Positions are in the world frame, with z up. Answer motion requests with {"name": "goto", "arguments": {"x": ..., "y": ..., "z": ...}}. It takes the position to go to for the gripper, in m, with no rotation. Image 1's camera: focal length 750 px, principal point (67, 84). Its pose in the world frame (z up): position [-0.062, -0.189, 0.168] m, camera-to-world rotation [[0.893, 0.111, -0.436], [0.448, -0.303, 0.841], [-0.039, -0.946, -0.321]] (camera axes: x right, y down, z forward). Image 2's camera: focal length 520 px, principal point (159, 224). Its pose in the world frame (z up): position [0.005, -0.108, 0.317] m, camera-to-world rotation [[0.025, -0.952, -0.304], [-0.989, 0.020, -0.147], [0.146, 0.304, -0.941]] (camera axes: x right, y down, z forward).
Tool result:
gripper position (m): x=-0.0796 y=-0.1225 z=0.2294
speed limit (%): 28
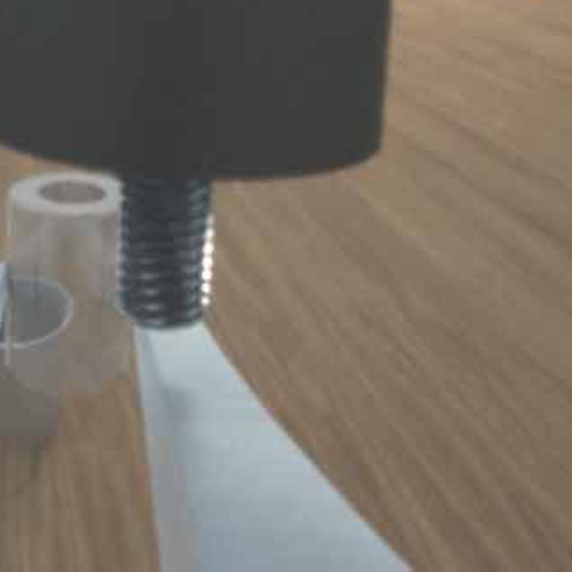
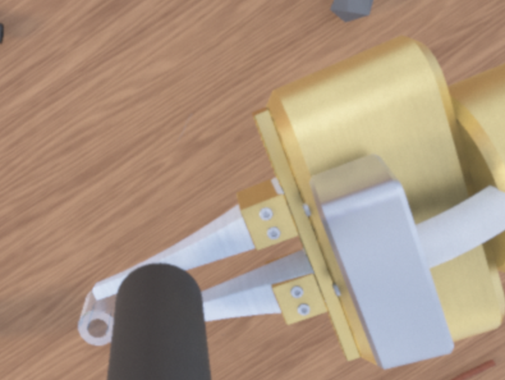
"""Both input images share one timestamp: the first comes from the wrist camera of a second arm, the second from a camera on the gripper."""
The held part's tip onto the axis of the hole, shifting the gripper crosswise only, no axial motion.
{"name": "goto", "arguments": {"x": -0.1002, "y": -0.0982, "z": 0.2258}}
